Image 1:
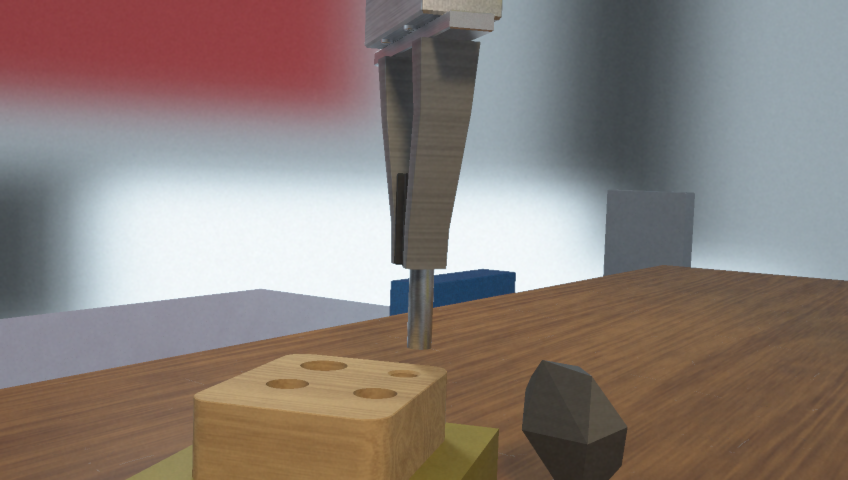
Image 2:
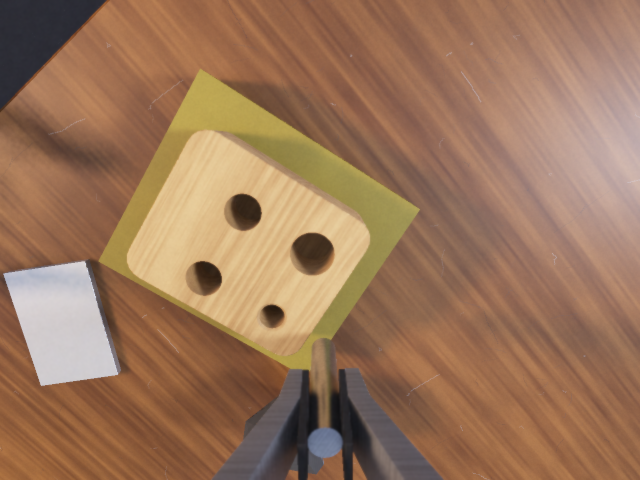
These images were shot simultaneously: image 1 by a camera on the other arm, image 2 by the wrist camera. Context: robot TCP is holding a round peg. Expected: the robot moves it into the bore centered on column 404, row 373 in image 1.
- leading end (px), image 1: (419, 347)
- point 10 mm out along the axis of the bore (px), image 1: (405, 346)
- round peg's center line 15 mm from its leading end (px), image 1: (420, 309)
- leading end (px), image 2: (323, 348)
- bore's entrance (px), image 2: (271, 317)
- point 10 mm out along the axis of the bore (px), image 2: (268, 327)
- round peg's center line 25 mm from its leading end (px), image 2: (324, 383)
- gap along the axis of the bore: 5.3 mm
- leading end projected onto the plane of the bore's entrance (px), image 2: (323, 342)
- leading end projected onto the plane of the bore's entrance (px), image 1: (418, 360)
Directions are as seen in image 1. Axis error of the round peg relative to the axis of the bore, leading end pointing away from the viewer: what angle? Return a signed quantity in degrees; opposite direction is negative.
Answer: 0
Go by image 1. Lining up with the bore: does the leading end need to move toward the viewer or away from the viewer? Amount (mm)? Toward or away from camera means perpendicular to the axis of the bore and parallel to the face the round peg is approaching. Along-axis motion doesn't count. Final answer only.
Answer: toward, 23.3 mm
